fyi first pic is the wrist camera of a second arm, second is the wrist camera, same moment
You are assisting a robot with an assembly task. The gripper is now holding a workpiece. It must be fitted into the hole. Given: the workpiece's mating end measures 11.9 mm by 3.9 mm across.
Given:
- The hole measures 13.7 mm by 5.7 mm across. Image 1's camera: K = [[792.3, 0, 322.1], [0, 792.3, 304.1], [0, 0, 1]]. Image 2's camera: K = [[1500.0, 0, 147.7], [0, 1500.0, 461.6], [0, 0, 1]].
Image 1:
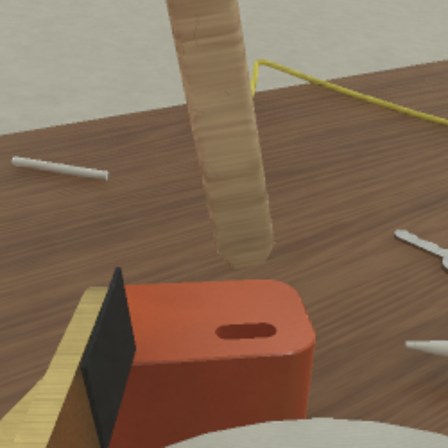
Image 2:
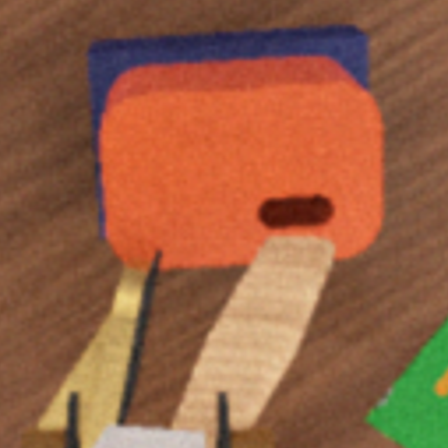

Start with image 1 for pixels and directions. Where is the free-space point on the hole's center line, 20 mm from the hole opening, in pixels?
(251, 252)

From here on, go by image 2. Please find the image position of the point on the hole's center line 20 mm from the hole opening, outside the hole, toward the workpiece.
(306, 237)

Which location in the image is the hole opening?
(295, 212)

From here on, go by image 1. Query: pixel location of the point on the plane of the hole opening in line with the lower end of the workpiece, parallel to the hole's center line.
(244, 335)

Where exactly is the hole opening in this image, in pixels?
(246, 331)

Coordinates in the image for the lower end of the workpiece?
(248, 263)

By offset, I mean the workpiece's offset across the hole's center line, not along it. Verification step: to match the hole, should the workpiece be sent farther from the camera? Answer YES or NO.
YES

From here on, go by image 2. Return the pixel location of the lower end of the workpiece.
(301, 243)

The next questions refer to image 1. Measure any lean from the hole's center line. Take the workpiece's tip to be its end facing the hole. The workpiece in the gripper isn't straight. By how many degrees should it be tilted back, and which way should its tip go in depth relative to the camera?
2°, tip toward the camera

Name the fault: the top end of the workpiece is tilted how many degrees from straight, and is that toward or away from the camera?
2 degrees toward the camera

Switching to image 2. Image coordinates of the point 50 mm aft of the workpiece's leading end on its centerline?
(259, 328)

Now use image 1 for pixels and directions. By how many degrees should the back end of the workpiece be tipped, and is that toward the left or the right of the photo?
12°, toward the right.

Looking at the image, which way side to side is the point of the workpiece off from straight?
Right

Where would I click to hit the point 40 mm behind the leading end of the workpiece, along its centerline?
(215, 74)

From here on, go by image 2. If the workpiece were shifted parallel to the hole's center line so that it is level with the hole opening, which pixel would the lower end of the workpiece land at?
(292, 220)

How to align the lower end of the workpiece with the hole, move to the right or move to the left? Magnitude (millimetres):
right, 0.6 mm

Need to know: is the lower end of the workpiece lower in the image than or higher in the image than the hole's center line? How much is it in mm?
lower, 1.5 mm

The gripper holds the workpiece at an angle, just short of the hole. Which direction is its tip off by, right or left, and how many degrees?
Right, 12 degrees

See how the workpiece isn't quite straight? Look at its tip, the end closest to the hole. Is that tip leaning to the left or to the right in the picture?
Right
